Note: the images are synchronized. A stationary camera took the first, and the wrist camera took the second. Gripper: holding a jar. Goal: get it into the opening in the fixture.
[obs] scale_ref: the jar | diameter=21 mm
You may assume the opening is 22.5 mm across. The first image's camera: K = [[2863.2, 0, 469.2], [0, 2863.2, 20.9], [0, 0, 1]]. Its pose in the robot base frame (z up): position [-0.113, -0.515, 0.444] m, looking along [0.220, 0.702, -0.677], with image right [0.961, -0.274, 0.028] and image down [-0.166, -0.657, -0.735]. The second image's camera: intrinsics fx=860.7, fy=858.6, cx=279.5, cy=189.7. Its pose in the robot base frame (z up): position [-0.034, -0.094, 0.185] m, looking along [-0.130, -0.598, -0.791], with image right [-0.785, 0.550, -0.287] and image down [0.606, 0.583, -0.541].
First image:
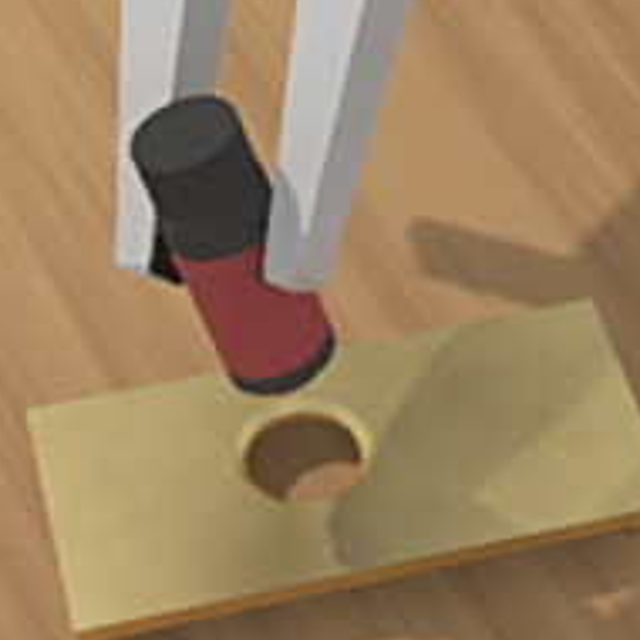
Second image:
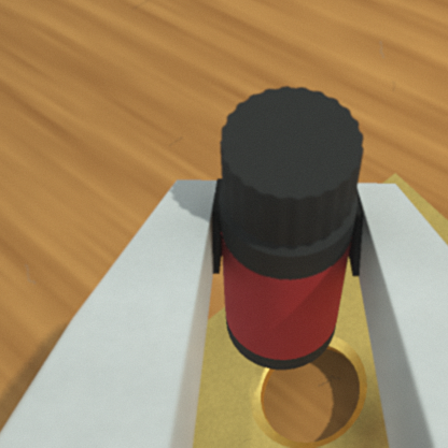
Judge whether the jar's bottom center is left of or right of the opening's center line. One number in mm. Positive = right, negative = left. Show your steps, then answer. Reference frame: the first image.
Bottom at [285, 362], opening at [303, 450]
Gap along the axis ≈ 27.6 mm
Pushed straight in, it lands at [287, 457]
Its miss has a component of 16.3 px left
Scale that way ≈ 5.25 px/mm
Offset = 16.3 / 5.25 = 3.1 mm
Answer: -3.1
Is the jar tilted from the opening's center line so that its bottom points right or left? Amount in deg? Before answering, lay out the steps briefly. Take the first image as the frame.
Bottom at [285, 362]
50 mm back along its center line: [196, 161]
If it were straight, that would be at [280, 172]
The difference has a component of 84.8 px left
At about 5.8 px/mm, that's 84.8 / 5.8 = 14.6 mm
Its rear end leans asin(14.6 / 50) = 17° that way, so its bottom points right
Answer: Right, 17 deg
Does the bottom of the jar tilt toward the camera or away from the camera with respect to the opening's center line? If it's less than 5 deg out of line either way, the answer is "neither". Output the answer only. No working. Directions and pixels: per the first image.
Toward
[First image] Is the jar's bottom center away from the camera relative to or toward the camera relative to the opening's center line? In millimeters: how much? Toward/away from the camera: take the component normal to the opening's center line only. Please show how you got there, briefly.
The first image: bottom at [285, 362], opening at [303, 450]
The second image: bottom at [280, 323], opening at [307, 388]
Let g be the gap along the axis, d the offset away from the first image's camera, and s the offset to the right in the first image
s ≈ -3.1 mm
In the first image it looks 16.2 mm out along the axis: 0.63 g + 0.78 d = 16.2
In the second image it looks 12.8 mm out along the axis: 0.43 g - 0.89 d + 0.16 s = 12.8
Solving: g = 27.7 mm, d = -1.6 mm
Answer: Toward, 1.6 mm
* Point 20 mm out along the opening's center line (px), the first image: [302, 382]
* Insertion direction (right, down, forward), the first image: [-0.03, 0.73, 0.68]
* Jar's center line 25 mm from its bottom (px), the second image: [284, 257]
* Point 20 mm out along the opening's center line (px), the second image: [280, 352]
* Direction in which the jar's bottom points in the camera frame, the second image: [-0.03, 0.57, 0.82]
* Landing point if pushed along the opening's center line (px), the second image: [317, 376]
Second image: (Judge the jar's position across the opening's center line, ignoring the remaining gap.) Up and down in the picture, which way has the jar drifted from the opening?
Up
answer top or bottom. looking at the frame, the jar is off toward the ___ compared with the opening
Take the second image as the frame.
top
